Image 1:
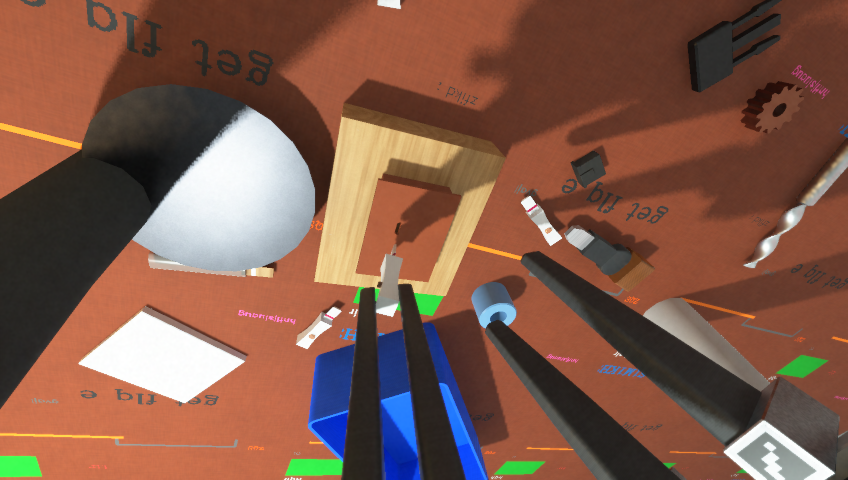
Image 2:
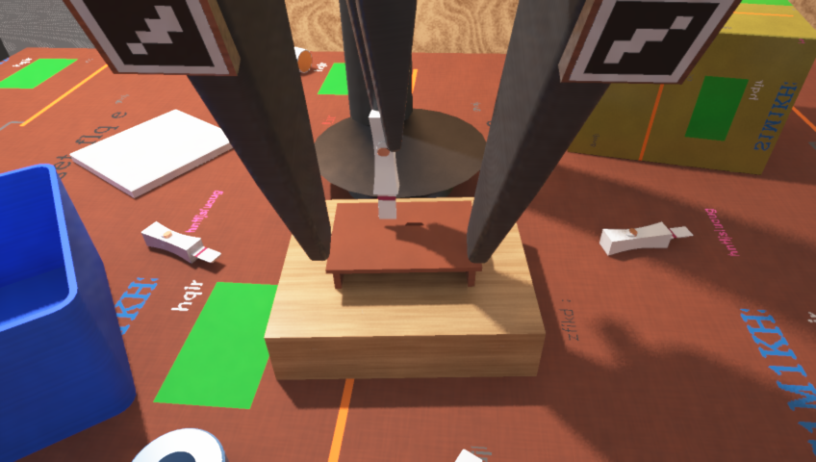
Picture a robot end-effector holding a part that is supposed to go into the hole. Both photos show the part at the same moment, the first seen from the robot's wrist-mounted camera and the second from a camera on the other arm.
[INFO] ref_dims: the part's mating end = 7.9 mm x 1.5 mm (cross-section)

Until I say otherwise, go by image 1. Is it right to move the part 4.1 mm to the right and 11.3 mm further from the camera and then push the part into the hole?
Not yet. That move goes the wrong way. Swing the part's rear end 8.5° to the right and 3.3° further from the camera, pivoting on its tip. Turn it 3.6° anticlockwise, as seen from its rear end. Move the part 4.1 mm to the right and 11.3 mm nearer to the camera. Then guide it straight in.
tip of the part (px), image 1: (393, 248)
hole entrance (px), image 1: (397, 228)
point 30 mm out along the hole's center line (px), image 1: (403, 260)
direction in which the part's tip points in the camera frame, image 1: [-0.01, -0.54, 0.84]
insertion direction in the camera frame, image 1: [-0.16, -0.57, 0.81]
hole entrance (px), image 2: (414, 223)
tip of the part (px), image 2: (387, 218)
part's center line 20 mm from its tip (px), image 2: (386, 177)
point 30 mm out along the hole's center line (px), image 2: (413, 167)
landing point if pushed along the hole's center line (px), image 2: (388, 224)
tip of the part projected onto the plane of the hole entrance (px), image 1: (393, 245)
